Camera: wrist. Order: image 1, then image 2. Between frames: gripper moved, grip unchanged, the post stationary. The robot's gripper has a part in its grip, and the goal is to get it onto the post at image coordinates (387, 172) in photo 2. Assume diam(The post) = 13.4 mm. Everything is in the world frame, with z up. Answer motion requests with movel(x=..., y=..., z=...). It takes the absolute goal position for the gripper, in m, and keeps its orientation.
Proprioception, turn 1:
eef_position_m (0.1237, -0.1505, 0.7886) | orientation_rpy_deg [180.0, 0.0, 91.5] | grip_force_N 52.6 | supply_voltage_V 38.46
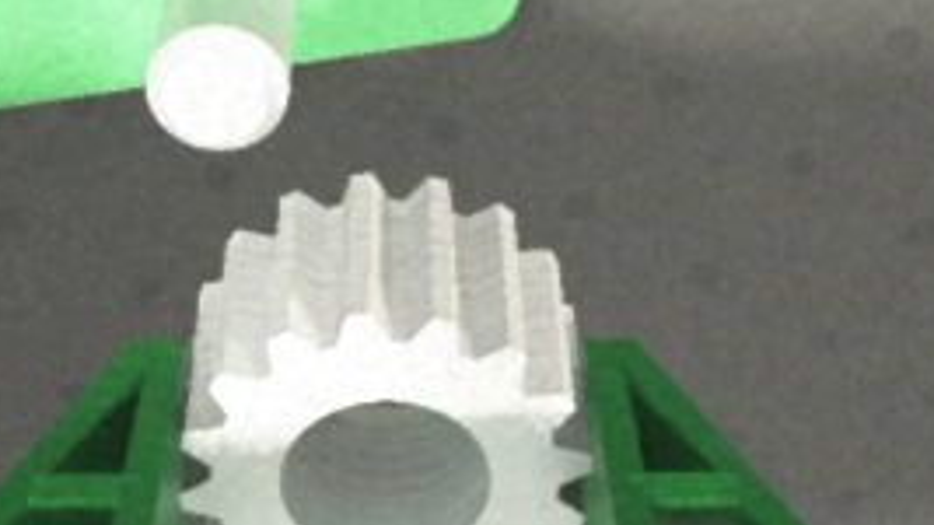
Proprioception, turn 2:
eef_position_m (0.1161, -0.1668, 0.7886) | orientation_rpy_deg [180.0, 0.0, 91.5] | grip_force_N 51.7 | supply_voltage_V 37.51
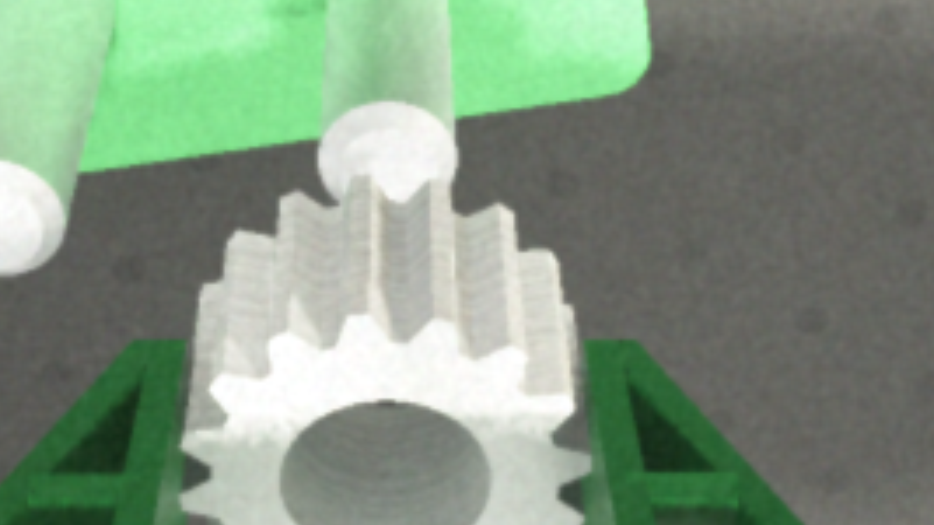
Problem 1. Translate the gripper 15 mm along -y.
movel(x=0.1161, y=-0.1818, z=0.7886)

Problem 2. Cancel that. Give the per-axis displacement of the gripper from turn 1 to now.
(-0.0076, -0.0163, 0.0000)
